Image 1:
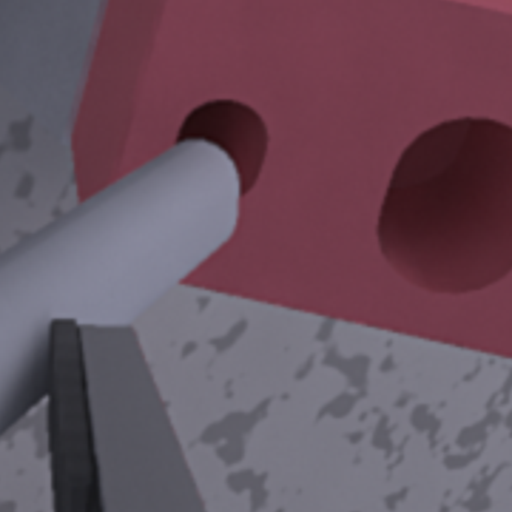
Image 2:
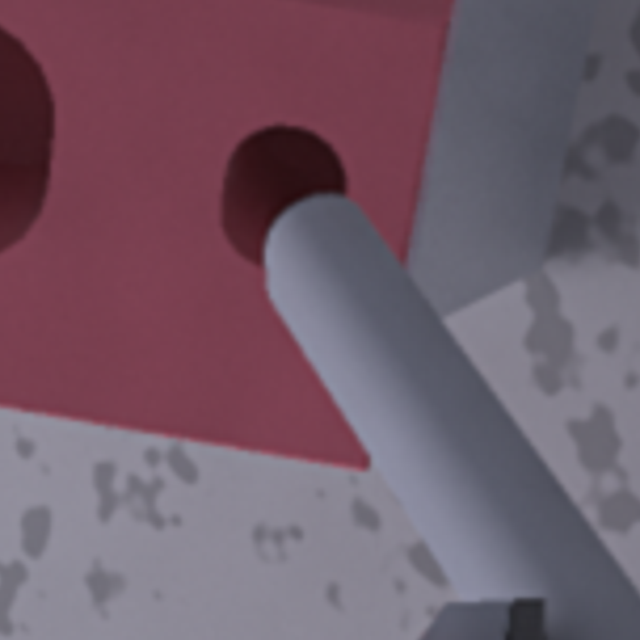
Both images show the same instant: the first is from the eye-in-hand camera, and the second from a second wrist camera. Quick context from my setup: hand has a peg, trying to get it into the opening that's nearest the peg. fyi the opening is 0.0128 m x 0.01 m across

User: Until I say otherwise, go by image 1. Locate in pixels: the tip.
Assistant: (198, 194)
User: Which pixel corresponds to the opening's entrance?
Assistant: (219, 152)
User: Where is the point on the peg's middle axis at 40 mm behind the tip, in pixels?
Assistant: (45, 306)
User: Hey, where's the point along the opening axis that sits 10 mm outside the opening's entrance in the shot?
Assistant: (234, 198)
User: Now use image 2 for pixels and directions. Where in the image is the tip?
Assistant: (317, 257)
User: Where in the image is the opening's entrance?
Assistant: (283, 199)
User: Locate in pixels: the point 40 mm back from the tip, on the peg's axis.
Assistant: (545, 591)
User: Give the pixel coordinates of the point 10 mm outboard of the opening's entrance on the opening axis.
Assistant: (268, 245)
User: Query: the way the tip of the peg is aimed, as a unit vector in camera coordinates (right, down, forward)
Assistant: [-0.41, -0.55, 0.73]
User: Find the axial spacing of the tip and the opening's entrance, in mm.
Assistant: 10.7 mm
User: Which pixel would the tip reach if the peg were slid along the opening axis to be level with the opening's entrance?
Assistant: (331, 206)
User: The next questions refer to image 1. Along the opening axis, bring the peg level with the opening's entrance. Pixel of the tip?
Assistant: (184, 145)
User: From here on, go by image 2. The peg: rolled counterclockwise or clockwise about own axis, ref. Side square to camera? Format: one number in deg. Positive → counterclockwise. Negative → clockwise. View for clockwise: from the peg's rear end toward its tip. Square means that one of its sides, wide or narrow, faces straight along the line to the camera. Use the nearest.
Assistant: -25
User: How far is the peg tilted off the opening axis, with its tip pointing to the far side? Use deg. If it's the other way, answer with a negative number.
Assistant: -5
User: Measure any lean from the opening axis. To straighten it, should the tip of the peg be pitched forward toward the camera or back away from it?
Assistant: The tip should be pitched back away from the camera.
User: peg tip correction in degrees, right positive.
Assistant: 29
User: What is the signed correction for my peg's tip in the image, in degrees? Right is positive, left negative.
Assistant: 29°
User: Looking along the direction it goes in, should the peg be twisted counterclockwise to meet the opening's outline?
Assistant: No.
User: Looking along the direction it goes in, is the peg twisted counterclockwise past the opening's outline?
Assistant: Yes.
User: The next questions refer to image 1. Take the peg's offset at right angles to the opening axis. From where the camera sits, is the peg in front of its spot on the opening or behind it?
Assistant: in front
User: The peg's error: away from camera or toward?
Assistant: Toward the camera.
